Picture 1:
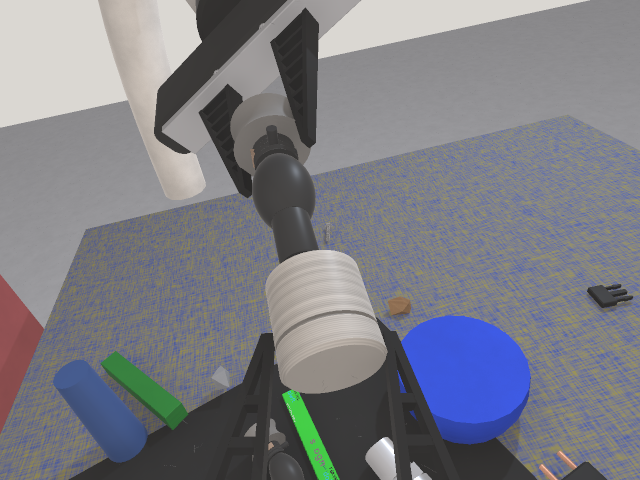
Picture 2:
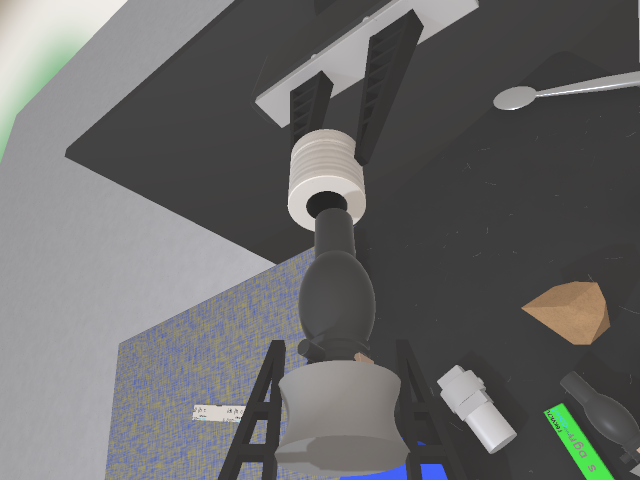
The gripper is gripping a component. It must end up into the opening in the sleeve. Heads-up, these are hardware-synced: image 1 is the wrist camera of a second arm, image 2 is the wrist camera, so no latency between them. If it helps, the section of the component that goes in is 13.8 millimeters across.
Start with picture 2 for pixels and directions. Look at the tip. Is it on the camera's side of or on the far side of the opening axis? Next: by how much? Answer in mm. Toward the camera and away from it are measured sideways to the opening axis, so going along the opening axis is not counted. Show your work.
Picture 2: tip at x=333, y=221, opening at x=326, y=206
Picture 1: tip at x=301, y=264, opening at x=312, y=280
Let g be the gap along the axis, d the offset away from picture 2's camera, and s the offset to the right in picture 2
s ≈ 2.4 mm
In picture 2 it looks 5.3 mm out along the axis: 0.69 g + 0.73 d - 0.01 s = 5.3
In picture 1 it looks 5.9 mm out along the axis: 0.82 g - 0.49 d - 0.3 s = 5.9
Solving: g = 7.9 mm, d = -0.2 mm
Final answer: Camera's side, 0.2 mm
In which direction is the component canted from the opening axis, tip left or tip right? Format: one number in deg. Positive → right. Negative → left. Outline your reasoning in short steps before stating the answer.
Tip at x=333, y=221
50 mm back along its center line: x=338, y=345
If it were straight, that would be at x=337, y=345
The difference has a component of 0.3 px right
At about 3.5 px/mm, that's 0.3 / 3.5 = 0.1 mm
Its rear end leans asin(0.1 / 50) = 0° that way
Final answer: 0
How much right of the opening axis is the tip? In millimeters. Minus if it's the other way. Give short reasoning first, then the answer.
Tip at x=333, y=221, opening at x=326, y=206
Gap along the axis ≈ 8.0 mm
Pushed straight in, it lands at x=333, y=206
Its miss has a component of 6.4 px right
Scale that way ≈ 2.65 px/mm
Offset = 6.4 / 2.65 = 2.4 mm
Final answer: 2.4
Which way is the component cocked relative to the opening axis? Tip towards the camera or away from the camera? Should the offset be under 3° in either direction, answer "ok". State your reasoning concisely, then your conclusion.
If it were straight, the component would be seen about 45° from end-on
It's seen about 45° from end-on
Its rear end leans 45 - 45 = 0°
Final answer: ok
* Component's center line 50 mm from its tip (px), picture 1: x=277, y=168
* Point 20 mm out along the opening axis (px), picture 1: x=300, y=234
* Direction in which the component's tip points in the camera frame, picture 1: [0.22, 0.73, -0.65]
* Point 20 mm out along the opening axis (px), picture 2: x=327, y=246
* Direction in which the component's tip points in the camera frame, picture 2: [0.00, -0.74, 0.67]
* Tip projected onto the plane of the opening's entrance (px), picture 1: x=306, y=284
